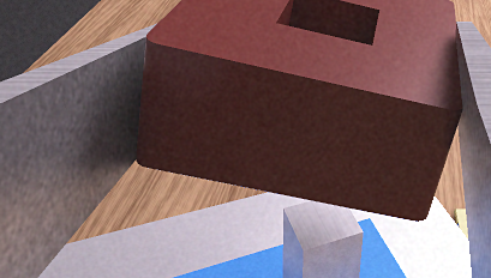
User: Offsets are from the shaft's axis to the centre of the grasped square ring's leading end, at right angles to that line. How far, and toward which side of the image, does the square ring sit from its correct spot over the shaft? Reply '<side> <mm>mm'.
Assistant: left 3.3mm
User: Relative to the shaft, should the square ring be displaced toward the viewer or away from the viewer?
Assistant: Away from the viewer
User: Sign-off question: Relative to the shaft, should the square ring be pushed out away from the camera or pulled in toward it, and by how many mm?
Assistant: Out away from the camera, 0.7 mm
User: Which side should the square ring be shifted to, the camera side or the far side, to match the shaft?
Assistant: The far side, 0.7 mm.
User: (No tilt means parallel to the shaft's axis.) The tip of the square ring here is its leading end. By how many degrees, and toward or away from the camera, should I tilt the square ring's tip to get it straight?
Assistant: 2 degrees, away from the camera.
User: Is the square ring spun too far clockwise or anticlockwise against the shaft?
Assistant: clockwise
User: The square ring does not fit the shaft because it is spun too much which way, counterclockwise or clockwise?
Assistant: clockwise
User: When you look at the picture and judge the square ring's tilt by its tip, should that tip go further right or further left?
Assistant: The tip should go further right.
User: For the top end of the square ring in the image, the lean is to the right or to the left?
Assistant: right
